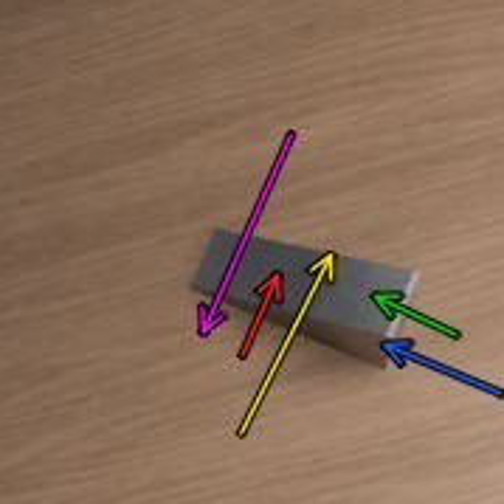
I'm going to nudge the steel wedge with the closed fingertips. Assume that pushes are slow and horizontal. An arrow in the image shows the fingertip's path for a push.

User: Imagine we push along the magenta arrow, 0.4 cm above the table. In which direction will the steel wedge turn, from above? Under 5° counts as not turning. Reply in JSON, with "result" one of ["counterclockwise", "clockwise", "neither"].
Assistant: {"result": "counterclockwise"}
